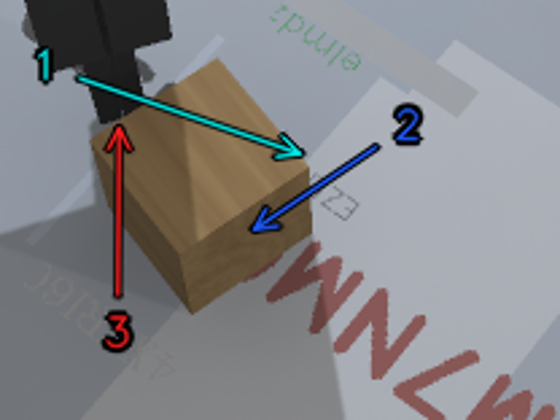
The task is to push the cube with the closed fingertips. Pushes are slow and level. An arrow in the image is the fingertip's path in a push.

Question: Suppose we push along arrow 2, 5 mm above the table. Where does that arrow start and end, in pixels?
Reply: From [376, 147] to [254, 229]

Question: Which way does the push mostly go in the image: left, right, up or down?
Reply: left

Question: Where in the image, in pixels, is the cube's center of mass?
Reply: [204, 187]

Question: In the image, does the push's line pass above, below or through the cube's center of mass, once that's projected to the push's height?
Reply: Below it

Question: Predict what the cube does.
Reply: It slides, and turns clockwise by about 20° (seen from above).
